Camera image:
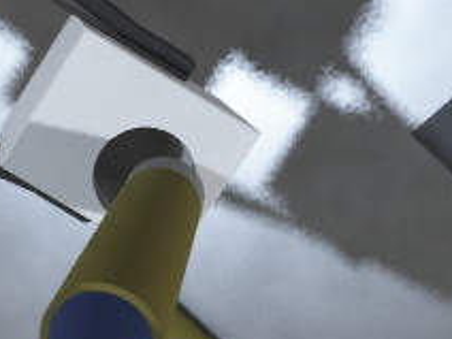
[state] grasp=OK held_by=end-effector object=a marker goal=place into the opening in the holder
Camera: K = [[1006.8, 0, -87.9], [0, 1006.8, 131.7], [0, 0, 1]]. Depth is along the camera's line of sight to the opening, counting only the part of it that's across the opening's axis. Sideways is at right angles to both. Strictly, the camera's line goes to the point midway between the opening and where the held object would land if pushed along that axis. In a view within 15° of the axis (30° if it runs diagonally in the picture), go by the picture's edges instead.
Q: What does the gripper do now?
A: Swing the marker's back end 11 degrees to the right and 8 degrees further from the camera, pivoting on its leading end. Move the marker 2.4 mm to the left and 4.9 mm nearer to the camera. Then guide it straight in.
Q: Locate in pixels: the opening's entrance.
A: [144, 176]
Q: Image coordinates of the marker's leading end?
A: [164, 193]
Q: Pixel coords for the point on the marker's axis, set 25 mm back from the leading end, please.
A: [153, 220]
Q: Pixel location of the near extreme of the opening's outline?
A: [120, 133]
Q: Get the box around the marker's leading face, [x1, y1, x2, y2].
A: [130, 159, 200, 226]
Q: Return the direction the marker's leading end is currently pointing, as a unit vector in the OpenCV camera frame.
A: [0.33, -0.17, 0.93]
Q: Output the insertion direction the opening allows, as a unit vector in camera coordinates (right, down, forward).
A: [0.10, -0.20, 0.98]
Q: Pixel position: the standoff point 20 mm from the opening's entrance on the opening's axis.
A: [155, 198]
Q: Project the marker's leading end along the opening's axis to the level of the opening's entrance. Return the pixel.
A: [162, 189]
